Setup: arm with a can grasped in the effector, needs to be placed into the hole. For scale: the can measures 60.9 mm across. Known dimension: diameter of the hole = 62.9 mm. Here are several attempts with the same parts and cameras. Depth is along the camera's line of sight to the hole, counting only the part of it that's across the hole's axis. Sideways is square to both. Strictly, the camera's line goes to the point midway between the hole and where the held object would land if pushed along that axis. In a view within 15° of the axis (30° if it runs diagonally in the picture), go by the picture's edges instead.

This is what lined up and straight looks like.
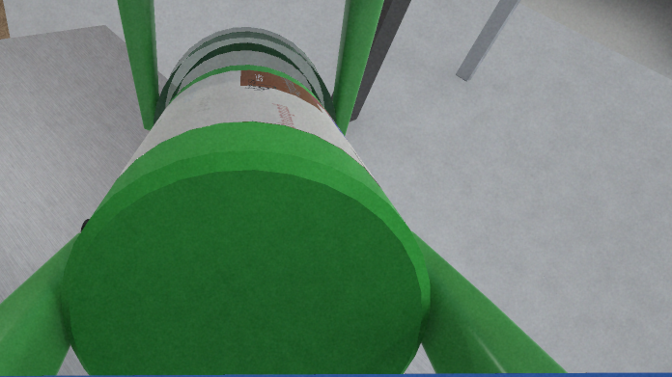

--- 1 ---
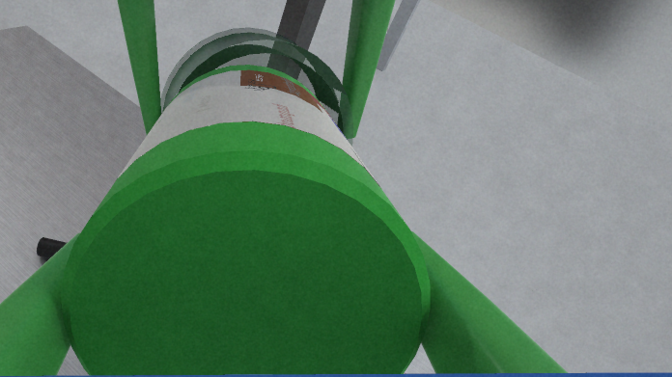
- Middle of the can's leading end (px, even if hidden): (245, 161)
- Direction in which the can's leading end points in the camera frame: [0.00, -0.51, 0.86]

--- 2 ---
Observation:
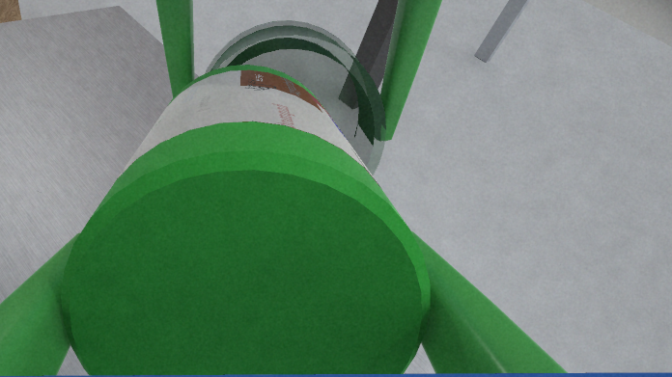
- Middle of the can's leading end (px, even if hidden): (245, 161)
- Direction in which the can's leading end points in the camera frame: [0.00, -0.51, 0.86]

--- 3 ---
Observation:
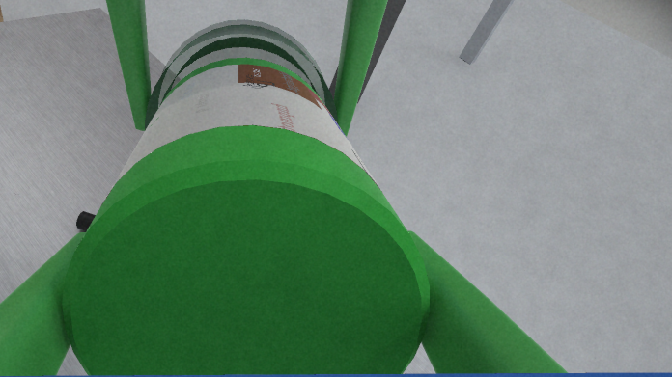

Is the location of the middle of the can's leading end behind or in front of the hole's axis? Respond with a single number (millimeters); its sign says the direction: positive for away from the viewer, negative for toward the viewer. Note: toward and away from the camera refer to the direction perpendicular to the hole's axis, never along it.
-1
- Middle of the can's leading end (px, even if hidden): (242, 155)
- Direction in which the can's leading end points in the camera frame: [-0.02, -0.54, 0.84]

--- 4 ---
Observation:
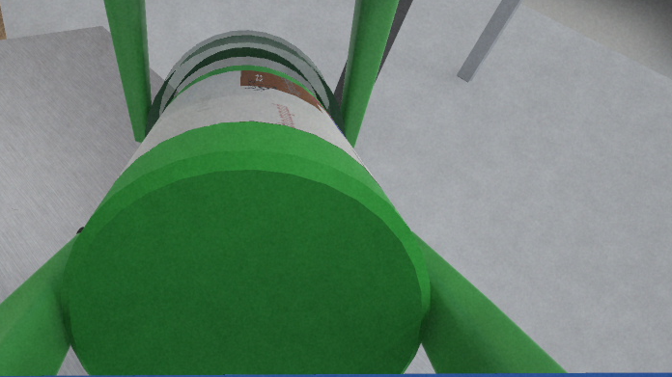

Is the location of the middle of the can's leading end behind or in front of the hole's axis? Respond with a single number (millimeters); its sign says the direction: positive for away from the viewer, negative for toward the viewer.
0
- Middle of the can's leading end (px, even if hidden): (245, 162)
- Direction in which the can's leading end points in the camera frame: [0.00, -0.51, 0.86]

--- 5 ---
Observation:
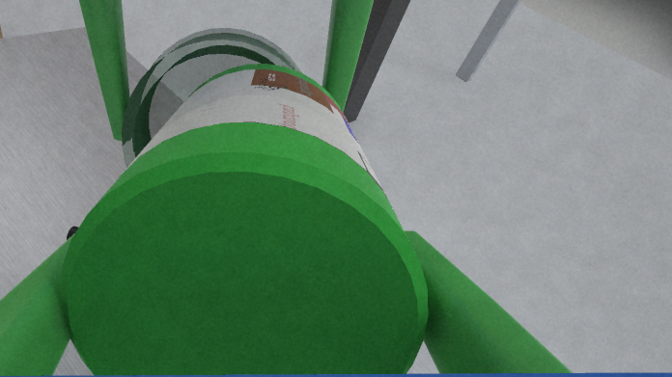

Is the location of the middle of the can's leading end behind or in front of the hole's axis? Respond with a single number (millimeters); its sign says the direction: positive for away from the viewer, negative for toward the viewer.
0
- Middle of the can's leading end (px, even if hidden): (259, 160)
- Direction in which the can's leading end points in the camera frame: [0.06, -0.51, 0.86]
